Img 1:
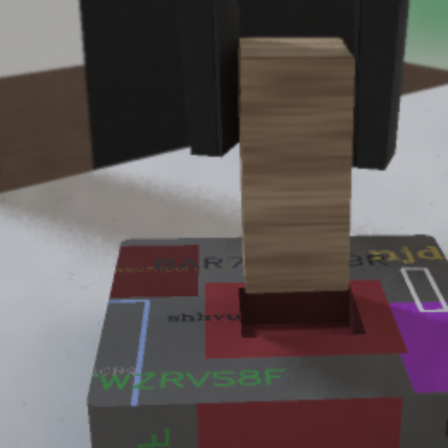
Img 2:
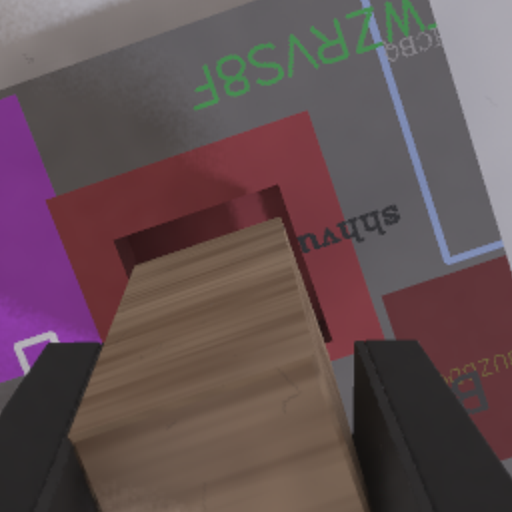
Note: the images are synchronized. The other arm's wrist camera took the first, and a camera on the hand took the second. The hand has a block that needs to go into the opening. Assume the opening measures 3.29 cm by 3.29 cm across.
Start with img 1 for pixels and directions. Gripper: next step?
It's lined up and straight, so slide it straight in.
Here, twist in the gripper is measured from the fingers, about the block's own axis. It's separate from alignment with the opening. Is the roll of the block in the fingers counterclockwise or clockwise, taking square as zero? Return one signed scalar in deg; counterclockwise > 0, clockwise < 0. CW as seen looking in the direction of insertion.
19
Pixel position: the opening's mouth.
(299, 309)
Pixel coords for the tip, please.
(293, 273)
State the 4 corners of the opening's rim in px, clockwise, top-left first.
(238, 287), (350, 285), (366, 334), (241, 337)
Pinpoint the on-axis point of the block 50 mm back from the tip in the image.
(293, 88)
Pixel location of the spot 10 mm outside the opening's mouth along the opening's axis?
(299, 276)
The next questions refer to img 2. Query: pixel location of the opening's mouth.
(224, 291)
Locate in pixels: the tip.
(232, 309)
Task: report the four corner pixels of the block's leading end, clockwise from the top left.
(139, 266), (278, 219), (324, 350), (188, 395)
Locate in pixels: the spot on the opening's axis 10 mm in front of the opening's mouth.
(223, 309)
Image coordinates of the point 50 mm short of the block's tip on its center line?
(233, 459)
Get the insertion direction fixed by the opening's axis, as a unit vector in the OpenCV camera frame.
[-0.01, -0.17, 0.99]
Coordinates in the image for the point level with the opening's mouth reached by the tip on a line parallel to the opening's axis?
(233, 288)
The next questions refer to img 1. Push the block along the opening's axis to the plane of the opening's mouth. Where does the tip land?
(292, 309)
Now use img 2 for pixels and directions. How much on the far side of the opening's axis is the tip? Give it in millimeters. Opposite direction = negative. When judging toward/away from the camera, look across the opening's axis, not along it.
-0.5
